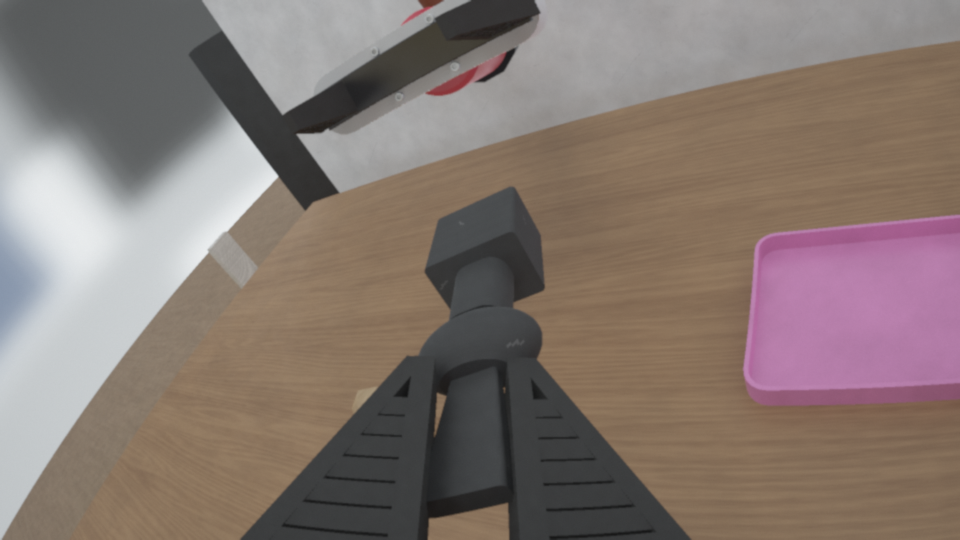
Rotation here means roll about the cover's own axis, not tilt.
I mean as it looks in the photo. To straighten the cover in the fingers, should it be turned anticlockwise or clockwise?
Clockwise
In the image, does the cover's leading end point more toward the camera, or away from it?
Away
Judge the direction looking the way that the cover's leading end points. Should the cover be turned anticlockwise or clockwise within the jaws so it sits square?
Clockwise
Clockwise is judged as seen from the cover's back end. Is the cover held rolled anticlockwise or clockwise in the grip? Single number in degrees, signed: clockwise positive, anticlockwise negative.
-29
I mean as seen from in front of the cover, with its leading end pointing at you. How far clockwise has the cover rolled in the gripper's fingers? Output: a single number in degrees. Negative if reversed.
29
